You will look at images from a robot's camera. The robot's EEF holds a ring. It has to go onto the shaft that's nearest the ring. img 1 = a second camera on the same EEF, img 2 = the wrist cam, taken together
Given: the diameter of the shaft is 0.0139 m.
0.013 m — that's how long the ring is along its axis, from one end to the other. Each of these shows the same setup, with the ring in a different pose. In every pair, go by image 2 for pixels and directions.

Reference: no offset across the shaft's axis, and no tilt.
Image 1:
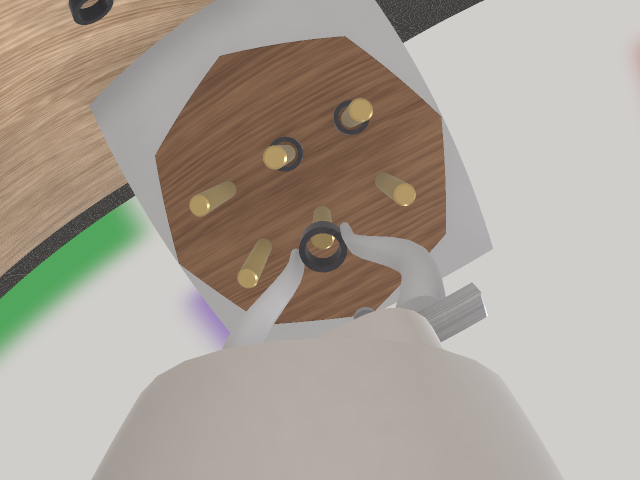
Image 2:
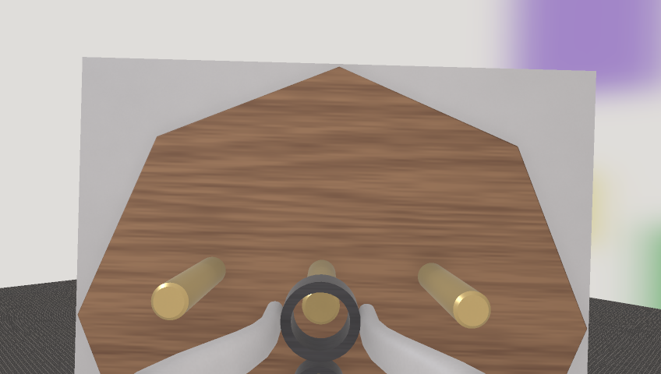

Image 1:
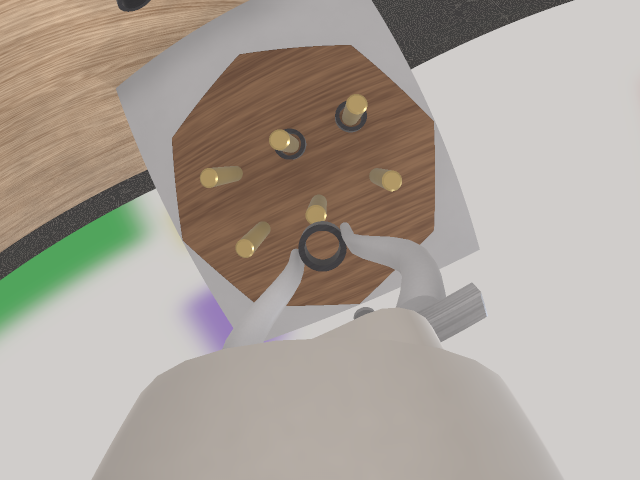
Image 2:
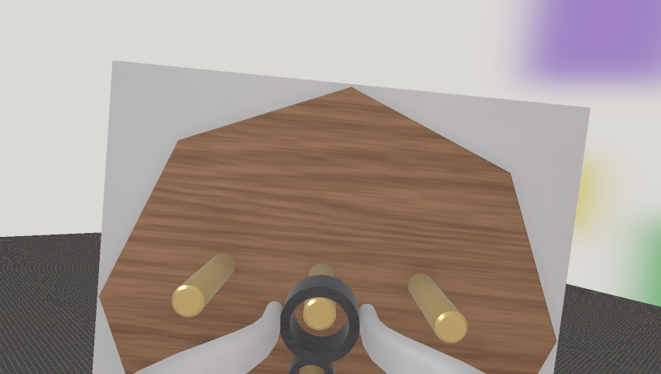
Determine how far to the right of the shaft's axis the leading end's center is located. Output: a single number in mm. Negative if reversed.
1
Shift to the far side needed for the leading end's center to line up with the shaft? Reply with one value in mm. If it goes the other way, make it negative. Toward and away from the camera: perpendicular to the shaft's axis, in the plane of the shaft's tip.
12
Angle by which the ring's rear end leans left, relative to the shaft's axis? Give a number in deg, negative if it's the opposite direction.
2
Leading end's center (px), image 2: (321, 310)
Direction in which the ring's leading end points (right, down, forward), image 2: [0.05, -0.12, 0.99]

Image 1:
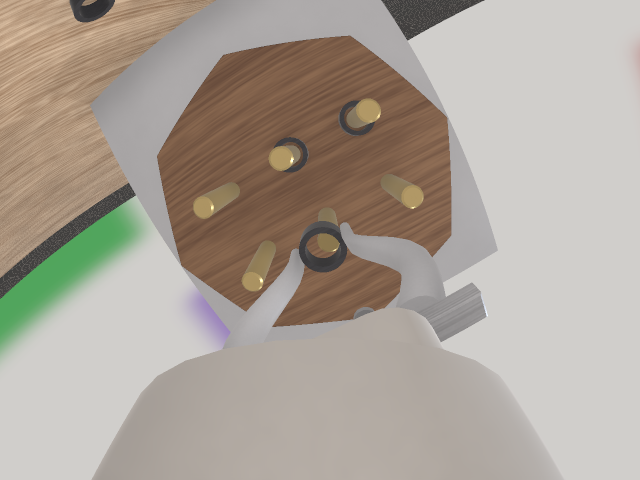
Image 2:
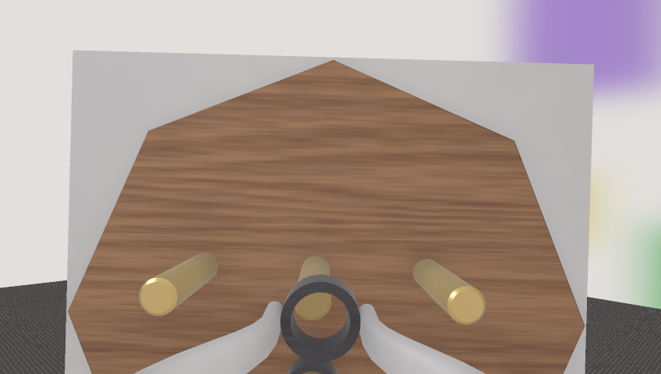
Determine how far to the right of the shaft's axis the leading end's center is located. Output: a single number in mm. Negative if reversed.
3
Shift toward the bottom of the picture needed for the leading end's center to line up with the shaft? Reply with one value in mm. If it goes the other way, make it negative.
-2
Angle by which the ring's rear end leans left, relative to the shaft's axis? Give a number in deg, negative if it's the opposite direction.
0
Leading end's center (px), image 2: (320, 311)
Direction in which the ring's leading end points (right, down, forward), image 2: [0.00, 0.00, 1.00]

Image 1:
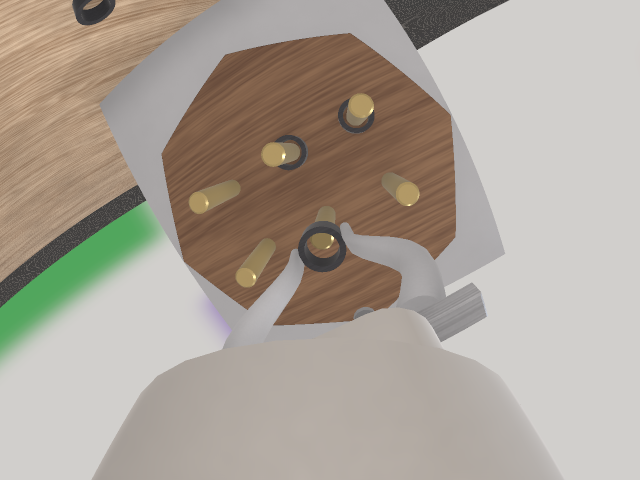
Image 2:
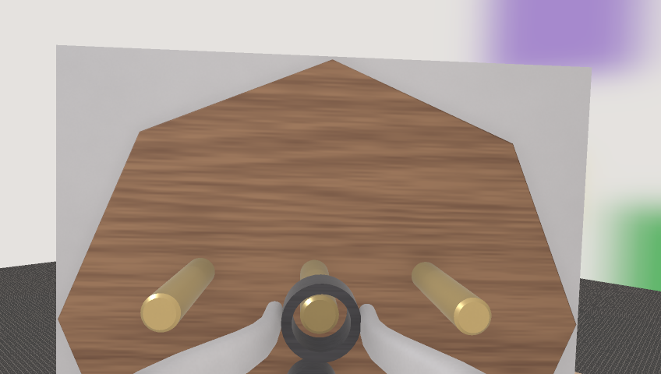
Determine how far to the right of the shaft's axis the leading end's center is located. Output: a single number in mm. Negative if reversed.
0
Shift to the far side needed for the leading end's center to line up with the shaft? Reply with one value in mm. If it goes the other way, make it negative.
2
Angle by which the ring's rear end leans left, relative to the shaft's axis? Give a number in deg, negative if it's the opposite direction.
0
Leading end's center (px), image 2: (319, 310)
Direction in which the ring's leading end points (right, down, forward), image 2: [-0.05, -0.05, 1.00]

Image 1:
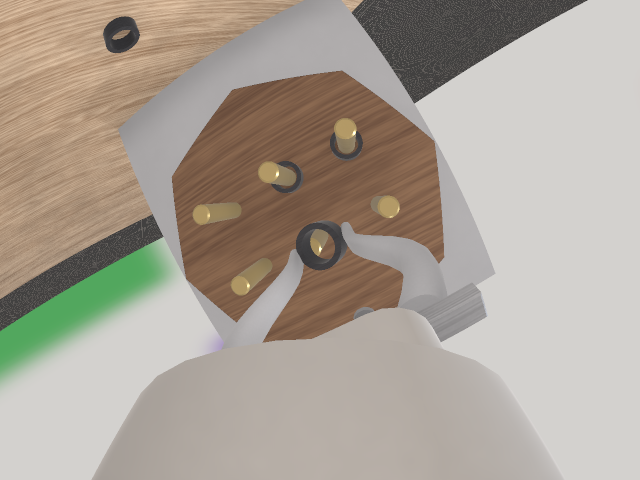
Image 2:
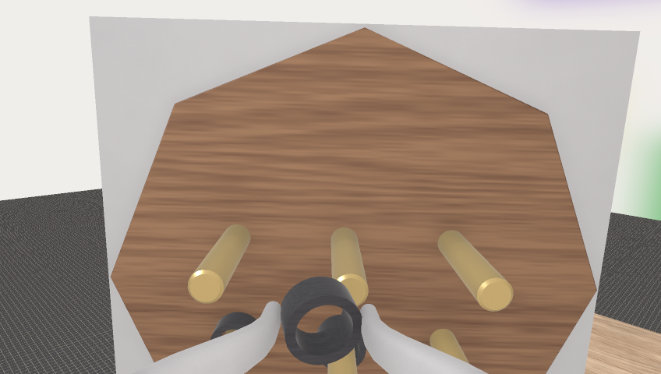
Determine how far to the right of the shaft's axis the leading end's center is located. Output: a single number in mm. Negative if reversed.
-13
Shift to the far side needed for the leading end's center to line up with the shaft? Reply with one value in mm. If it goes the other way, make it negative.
1
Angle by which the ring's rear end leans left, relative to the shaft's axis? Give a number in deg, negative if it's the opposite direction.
-13
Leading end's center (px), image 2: (316, 309)
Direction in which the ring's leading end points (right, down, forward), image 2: [-0.22, -0.30, 0.93]
